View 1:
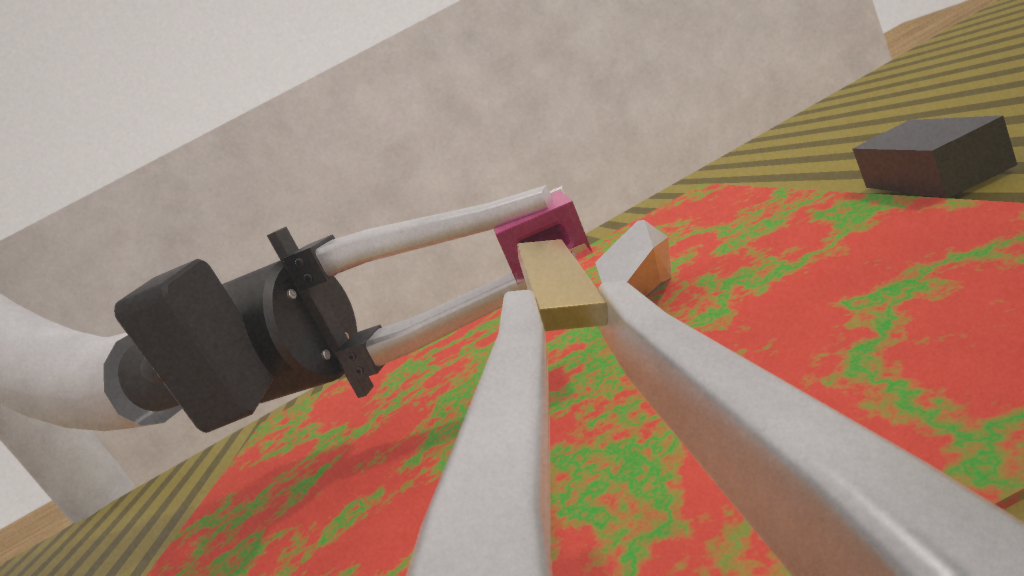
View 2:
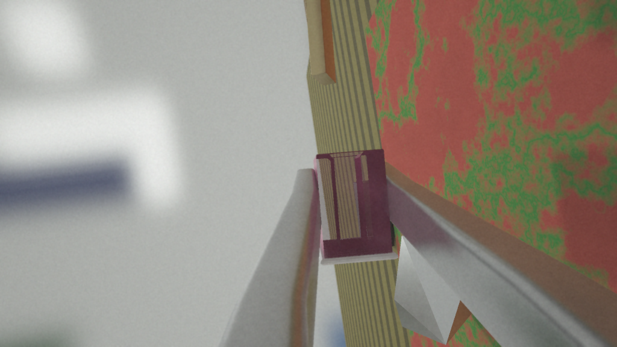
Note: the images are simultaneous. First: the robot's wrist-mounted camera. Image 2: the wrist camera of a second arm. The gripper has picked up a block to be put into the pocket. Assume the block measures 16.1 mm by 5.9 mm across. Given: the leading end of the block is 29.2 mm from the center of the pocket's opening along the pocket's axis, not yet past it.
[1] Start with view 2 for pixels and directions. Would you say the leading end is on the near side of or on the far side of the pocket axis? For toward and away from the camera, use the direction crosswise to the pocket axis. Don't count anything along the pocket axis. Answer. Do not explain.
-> Near side
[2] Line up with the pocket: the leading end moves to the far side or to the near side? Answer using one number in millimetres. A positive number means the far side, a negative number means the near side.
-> +3.5
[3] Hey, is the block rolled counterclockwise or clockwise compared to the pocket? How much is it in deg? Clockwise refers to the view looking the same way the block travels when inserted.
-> Clockwise, 18 deg
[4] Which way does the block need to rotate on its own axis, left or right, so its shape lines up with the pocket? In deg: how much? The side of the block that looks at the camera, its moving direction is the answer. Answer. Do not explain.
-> Right, 18 deg
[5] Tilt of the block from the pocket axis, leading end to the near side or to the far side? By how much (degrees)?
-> 0 deg
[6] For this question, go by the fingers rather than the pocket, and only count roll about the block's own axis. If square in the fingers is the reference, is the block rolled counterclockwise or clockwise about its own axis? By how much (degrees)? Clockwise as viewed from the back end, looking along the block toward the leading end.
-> 0 deg
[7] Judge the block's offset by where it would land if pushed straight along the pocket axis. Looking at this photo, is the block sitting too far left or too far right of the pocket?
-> It's sitting too far left.
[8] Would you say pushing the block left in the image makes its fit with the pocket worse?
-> Yes
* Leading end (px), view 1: (540,249)
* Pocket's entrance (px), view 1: (544,243)
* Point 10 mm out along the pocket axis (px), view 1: (547,248)
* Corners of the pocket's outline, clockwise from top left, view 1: (516,242), (563,222), (572,245), (526,264)
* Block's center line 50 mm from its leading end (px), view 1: (559,288)
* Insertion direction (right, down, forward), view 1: [-0.06, -0.28, 0.96]
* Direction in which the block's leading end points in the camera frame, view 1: [-0.06, -0.29, 0.96]
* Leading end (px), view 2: (324,79)
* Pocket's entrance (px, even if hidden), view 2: (344,154)
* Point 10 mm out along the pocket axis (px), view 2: (342,129)
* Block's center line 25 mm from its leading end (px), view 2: (319,14)
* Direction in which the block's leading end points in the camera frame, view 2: [0.08, 1.00, 0.00]
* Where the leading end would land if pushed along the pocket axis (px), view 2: (330,155)
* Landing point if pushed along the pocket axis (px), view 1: (532,234)
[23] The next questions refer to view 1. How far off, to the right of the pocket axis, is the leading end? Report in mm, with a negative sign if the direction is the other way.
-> -4.9
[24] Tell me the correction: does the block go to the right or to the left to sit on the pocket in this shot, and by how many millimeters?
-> To the right, 4.9 millimeters
